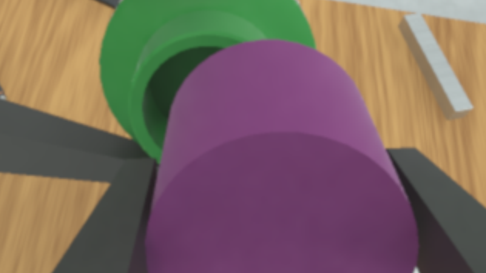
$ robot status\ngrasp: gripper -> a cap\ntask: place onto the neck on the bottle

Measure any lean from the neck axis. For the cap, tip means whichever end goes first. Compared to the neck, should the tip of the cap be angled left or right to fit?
Left.
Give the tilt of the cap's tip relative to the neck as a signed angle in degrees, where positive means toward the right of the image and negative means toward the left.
+1.9°
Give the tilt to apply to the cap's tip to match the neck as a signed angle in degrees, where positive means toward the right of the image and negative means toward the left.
-1.9°
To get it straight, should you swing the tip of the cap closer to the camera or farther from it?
farther
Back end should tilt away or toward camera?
toward
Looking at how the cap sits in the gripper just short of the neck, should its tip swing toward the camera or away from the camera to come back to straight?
Its tip should swing 2.4° away from the camera.
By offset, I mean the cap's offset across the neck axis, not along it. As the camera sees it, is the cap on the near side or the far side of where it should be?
the far side
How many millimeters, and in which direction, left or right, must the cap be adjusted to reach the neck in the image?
9 mm, left
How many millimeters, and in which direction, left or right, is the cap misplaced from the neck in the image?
9 mm, right
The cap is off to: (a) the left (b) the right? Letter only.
b
